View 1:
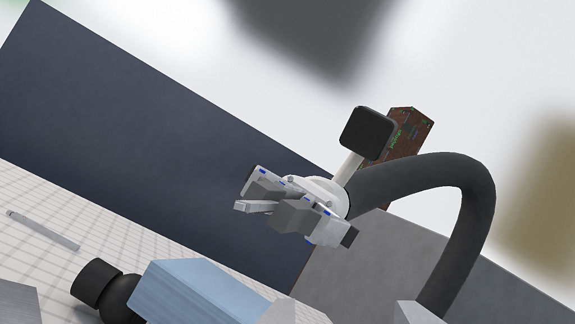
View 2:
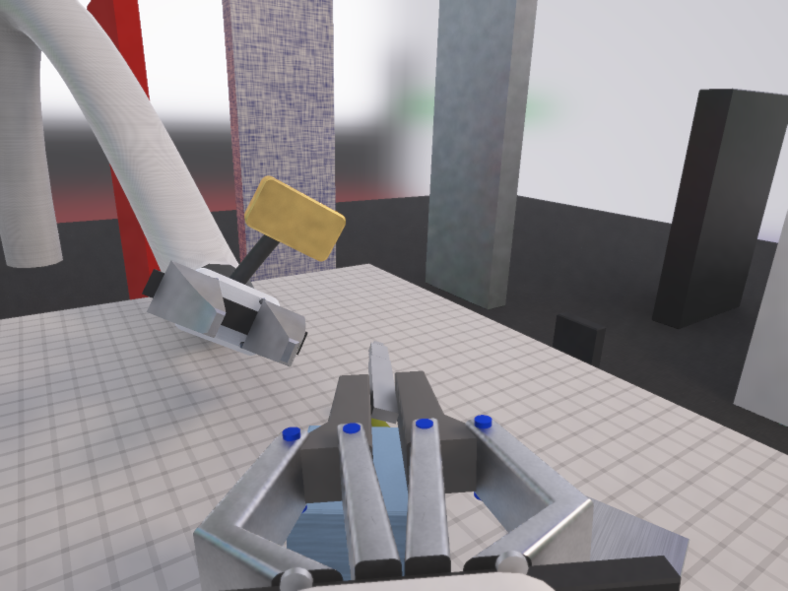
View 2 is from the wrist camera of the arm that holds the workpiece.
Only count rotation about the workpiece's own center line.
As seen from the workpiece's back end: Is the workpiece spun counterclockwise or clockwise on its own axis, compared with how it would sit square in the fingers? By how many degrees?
clockwise, 19.1°

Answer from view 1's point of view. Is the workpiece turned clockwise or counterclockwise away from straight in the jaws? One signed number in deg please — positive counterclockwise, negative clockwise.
19.1

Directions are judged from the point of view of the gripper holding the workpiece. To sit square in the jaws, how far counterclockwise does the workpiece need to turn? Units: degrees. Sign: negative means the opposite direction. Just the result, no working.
19.1
